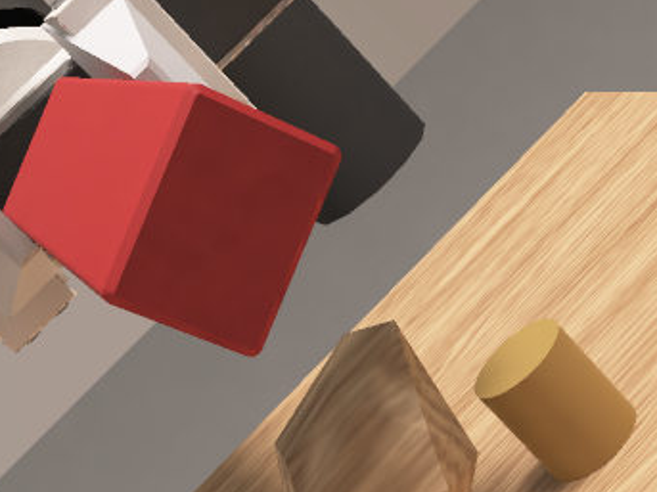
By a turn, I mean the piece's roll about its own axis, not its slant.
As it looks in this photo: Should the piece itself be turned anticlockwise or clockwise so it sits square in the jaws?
clockwise
